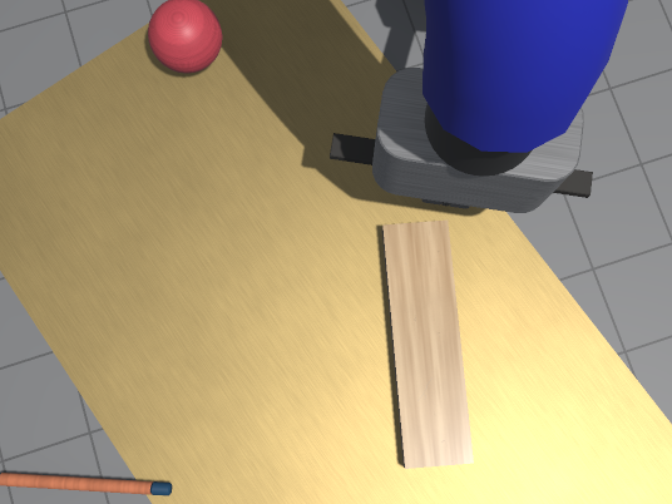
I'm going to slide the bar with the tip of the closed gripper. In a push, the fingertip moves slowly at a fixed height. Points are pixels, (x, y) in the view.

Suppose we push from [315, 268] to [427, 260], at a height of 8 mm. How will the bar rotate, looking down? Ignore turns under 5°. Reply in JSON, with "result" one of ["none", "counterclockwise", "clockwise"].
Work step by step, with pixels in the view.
In the view, it goes mostly right.
The center of mass is at [425, 341].
The push's line passes above the center of mass.
Pushing right, above the center of mass, turns it clockwise.
Answer: {"result": "clockwise"}
